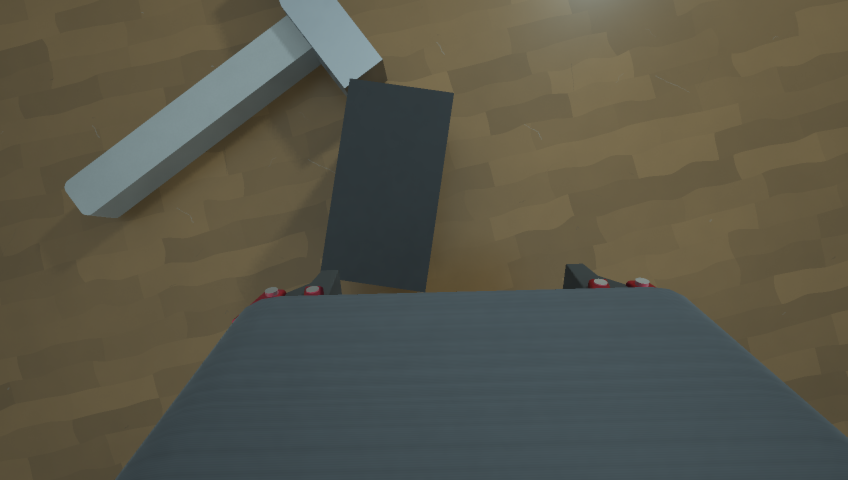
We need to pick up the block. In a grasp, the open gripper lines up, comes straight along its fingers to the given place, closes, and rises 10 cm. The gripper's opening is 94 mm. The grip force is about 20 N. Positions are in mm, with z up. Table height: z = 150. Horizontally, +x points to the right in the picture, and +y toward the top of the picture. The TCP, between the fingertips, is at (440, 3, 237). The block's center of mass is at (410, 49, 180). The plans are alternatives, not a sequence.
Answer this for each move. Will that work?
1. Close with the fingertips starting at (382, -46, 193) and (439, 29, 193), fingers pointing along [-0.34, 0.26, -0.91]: No.
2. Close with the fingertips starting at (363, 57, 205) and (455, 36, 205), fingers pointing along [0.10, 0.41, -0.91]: Yes.
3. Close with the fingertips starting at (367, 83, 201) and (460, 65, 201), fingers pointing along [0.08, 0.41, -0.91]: Yes.
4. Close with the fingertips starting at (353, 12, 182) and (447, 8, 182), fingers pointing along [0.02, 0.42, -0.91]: Yes.
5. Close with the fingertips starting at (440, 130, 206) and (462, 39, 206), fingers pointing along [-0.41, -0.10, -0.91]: No.
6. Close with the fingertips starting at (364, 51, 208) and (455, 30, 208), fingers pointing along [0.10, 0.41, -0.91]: Yes.
